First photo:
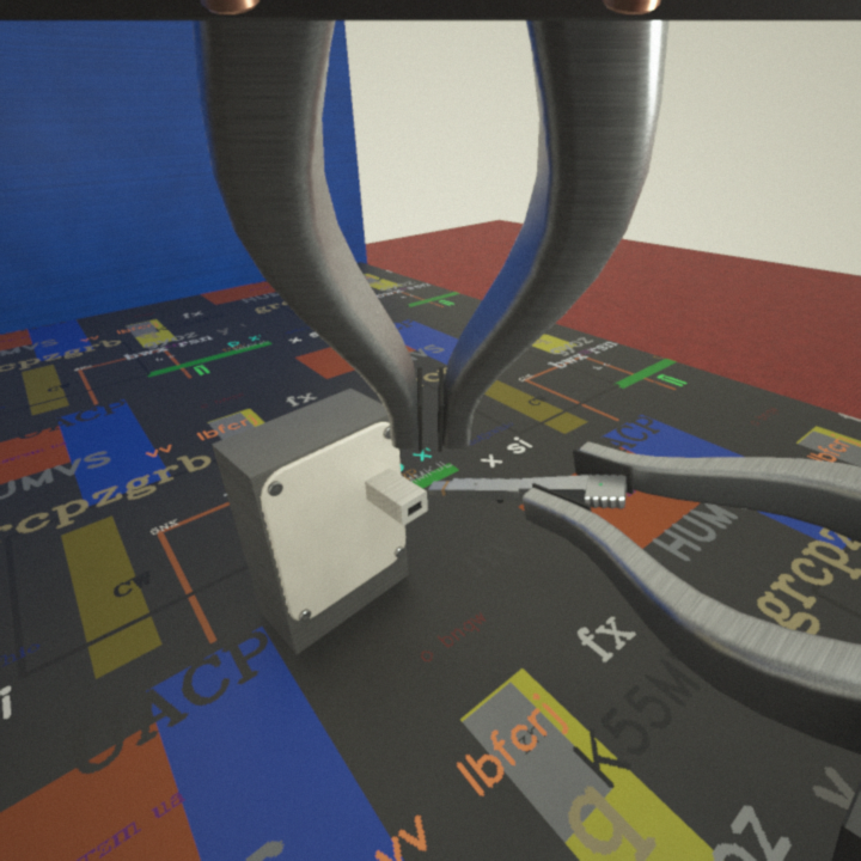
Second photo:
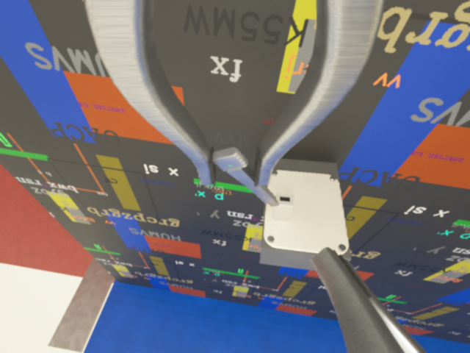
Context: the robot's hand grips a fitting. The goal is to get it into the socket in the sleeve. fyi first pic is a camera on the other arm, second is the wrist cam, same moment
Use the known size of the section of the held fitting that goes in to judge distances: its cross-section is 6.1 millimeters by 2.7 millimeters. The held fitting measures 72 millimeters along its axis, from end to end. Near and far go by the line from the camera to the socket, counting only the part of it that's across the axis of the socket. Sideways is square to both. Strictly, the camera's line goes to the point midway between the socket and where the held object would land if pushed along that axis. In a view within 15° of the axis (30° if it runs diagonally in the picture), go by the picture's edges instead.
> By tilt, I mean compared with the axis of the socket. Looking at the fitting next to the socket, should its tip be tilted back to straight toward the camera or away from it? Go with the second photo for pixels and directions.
Its tip should be tilted back toward the camera.

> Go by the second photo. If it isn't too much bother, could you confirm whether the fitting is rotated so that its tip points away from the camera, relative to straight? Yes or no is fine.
Yes

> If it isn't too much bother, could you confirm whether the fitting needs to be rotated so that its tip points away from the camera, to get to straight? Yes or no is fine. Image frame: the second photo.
No

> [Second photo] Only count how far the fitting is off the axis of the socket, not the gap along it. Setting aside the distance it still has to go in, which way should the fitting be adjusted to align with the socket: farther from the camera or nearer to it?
Farther

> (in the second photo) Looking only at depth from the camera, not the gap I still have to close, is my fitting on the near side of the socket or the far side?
It's on the near side.

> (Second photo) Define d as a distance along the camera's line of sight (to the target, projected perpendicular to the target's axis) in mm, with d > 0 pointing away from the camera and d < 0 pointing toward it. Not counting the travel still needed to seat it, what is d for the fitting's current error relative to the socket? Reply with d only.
-8

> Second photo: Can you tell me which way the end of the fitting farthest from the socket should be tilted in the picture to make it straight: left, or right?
Right

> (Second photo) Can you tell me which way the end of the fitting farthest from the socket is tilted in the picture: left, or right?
Left

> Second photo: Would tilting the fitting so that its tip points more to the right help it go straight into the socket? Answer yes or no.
no

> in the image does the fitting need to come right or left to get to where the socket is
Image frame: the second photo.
right

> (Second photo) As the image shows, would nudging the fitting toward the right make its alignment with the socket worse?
No
